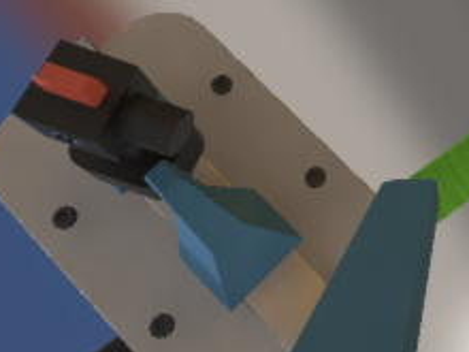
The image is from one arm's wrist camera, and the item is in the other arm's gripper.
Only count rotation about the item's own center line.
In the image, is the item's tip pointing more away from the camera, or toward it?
Toward
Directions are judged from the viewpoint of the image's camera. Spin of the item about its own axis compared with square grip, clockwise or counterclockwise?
Counterclockwise
